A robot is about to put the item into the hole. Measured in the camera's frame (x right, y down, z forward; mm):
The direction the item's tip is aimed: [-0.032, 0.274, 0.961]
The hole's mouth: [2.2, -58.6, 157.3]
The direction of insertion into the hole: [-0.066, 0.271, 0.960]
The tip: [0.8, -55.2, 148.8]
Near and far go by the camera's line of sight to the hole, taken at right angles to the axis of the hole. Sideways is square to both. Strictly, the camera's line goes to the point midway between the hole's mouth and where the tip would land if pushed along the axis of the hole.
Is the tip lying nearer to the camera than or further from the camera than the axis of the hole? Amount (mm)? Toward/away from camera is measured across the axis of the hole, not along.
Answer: 5.8 mm nearer
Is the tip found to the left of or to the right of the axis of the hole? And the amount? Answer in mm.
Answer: 1.3 mm left
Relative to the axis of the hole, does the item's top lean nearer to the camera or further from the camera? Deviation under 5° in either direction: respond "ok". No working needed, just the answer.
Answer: ok
